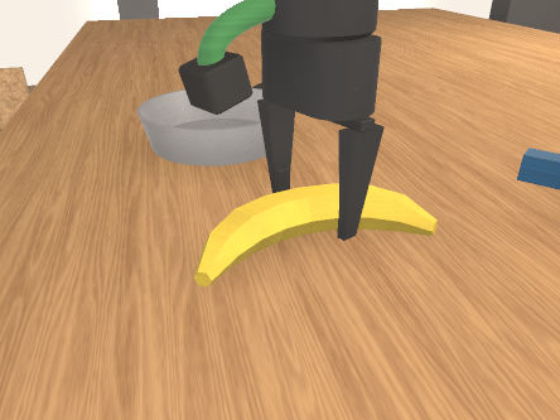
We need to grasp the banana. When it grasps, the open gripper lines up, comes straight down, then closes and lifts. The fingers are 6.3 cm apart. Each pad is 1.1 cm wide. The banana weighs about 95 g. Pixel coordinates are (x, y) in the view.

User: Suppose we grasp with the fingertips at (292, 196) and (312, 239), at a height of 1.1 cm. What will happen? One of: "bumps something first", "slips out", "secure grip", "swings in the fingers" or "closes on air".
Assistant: secure grip
